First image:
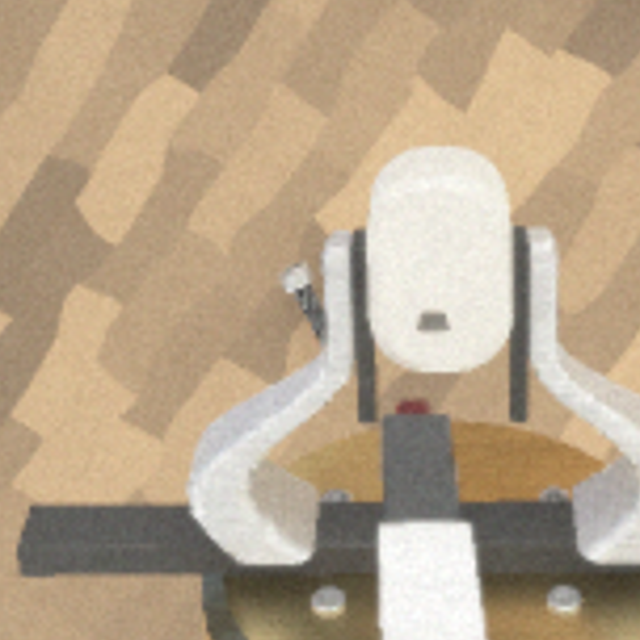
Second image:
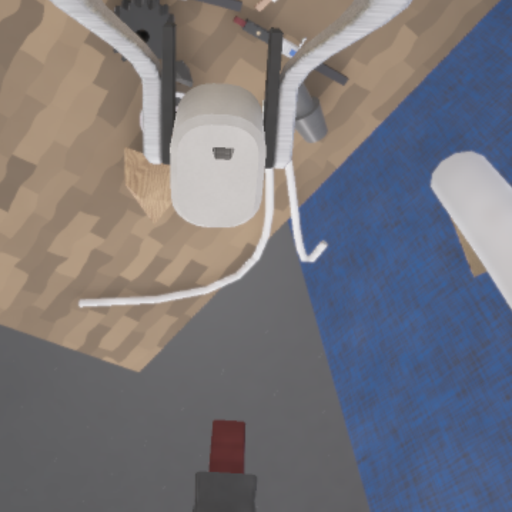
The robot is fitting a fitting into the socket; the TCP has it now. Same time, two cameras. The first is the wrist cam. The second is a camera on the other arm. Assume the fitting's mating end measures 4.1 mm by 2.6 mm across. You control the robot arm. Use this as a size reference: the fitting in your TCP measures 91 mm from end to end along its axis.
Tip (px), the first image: (413, 410)
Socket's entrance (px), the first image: (433, 321)
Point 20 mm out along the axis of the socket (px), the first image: (432, 380)
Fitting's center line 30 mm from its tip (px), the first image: (425, 565)
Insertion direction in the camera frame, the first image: [0.03, -0.22, 0.97]
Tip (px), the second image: (228, 426)
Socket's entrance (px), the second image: (223, 153)
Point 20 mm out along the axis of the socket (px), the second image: (221, 216)
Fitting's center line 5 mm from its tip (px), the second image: (226, 466)
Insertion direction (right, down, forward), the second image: [-0.02, -0.54, 0.84]
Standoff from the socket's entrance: 50 mm
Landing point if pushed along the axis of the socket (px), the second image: (229, 193)
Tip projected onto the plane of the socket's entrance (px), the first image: (419, 254)
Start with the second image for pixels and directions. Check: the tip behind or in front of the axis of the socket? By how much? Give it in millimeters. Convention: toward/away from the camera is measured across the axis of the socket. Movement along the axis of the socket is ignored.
Behind, 9 mm
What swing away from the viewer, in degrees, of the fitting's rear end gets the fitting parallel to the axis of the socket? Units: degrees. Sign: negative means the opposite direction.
3
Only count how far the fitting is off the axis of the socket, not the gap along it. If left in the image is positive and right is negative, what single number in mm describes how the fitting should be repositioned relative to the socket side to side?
+1 mm
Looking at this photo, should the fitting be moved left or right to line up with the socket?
It should be moved left.
